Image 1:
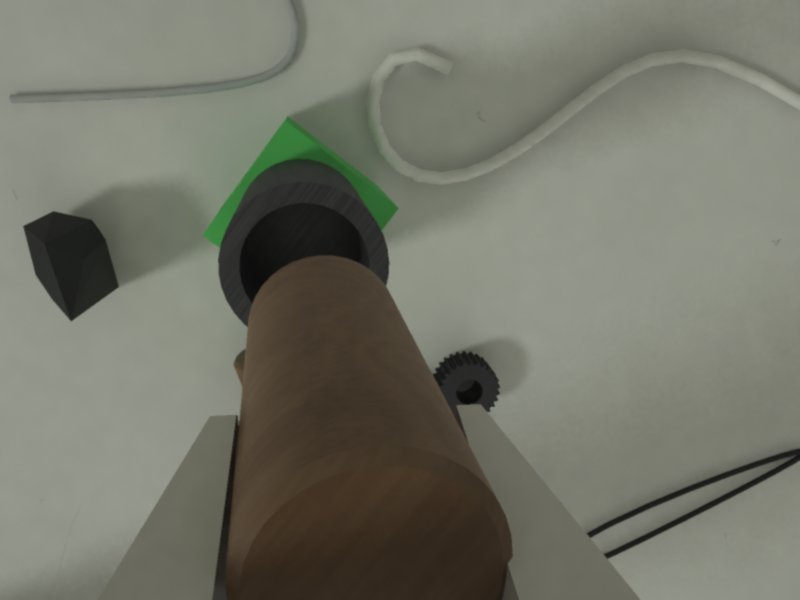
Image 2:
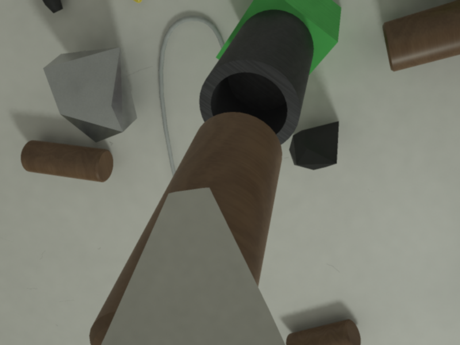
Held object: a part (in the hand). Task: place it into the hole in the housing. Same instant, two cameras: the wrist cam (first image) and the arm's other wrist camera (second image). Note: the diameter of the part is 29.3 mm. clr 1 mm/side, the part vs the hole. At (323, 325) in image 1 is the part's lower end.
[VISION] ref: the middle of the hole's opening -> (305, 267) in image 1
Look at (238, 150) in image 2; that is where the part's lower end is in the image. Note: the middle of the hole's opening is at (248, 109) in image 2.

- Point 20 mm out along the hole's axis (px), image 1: (306, 288)
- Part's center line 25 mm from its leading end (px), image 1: (334, 376)
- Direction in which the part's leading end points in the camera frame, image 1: [-0.17, -0.31, 0.94]
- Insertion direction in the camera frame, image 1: [-0.14, -0.27, 0.95]
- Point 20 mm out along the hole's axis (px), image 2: (237, 135)
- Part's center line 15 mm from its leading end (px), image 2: (228, 176)
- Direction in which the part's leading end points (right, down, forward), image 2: [0.20, -0.57, 0.80]
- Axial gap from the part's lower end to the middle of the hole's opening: 34.2 mm
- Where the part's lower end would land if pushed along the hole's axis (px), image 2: (257, 102)
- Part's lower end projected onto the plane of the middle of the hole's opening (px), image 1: (318, 282)
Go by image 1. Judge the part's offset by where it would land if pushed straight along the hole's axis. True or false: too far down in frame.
True
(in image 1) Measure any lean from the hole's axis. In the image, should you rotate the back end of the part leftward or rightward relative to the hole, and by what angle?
Leftward, 2°
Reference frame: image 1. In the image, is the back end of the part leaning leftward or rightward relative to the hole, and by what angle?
Rightward, 2°
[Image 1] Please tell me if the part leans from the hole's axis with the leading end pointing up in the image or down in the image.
Up
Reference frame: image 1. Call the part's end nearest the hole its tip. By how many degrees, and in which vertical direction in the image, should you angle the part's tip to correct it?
2° down
